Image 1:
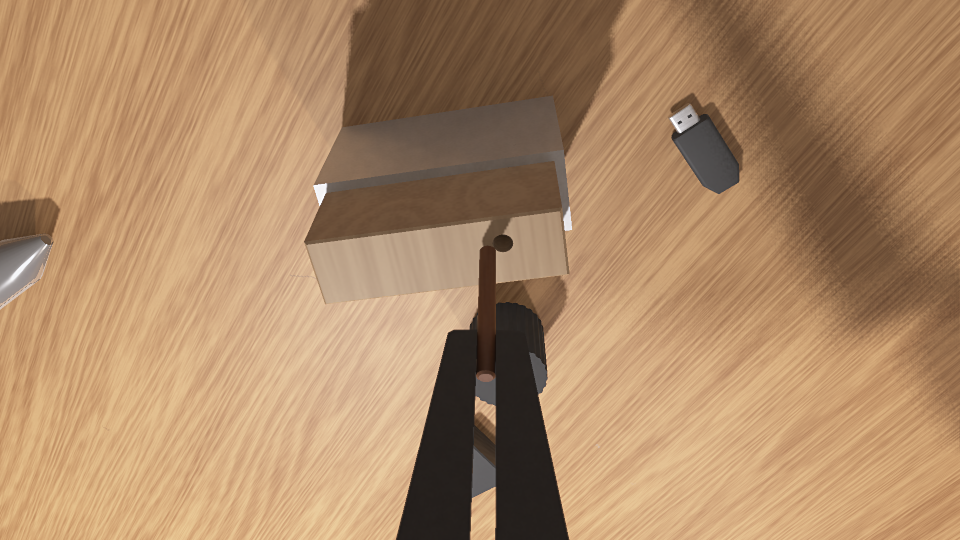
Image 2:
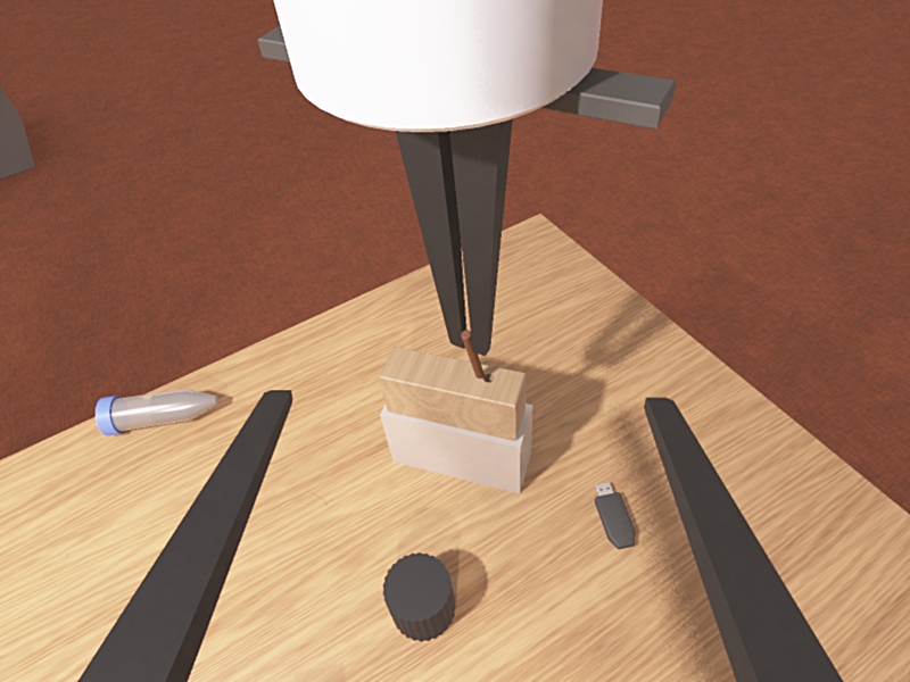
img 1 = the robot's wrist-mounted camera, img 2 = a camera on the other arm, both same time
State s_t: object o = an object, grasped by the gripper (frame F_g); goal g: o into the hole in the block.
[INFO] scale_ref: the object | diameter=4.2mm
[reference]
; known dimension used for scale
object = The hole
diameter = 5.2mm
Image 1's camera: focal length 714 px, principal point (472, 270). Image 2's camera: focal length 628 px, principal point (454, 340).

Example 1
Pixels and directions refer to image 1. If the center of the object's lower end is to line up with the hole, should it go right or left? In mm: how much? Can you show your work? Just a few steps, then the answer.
Tip at (487, 250), hole at (502, 243)
Gap along the axis ≈ 1.5 mm
Pushed straight in, it lands at (487, 246)
Its miss has a component of 15.1 px left
Scale that way ≈ 3.94 px/mm
Offset = 15.1 / 3.94 = 3.8 mm
Answer: right, 3.8 mm
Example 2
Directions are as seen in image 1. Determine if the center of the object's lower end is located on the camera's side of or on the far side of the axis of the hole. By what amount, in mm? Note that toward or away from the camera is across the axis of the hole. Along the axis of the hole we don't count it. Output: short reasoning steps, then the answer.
Image 1: tip at (487, 250), hole at (502, 243)
Image 2: tip at (480, 375), hole at (488, 378)
Let g be the gap along the axis, d the offset away from image 1's camera, and s the offset to the right in image 1
s ≈ -3.8 mm
In image 1 it looks 1.6 mm out along the axis: 0.51 g + 0.86 d + 0.02 s = 1.6
In image 2 it looks 1.6 mm out along the axis: 0.62 g - 0.7 d - 0.36 s = 1.6
Solving: g = 1.5 mm, d = 1.0 mm
Answer: far side, 1.0 mm
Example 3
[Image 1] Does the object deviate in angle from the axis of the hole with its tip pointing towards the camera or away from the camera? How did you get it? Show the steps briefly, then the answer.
If it were straight, the object would be seen about 31° from end-on
It's seen about 45° from end-on
Its rear end leans 45 - 31 = 14° away from the camera, so its tip points towards the camera
Answer: towards
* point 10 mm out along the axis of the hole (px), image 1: (503, 264)
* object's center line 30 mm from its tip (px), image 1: (486, 344)
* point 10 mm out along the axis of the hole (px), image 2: (487, 364)
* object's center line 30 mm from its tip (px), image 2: (469, 344)
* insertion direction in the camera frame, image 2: [0.07, 0.66, 0.74]
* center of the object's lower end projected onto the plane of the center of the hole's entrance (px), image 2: (480, 377)
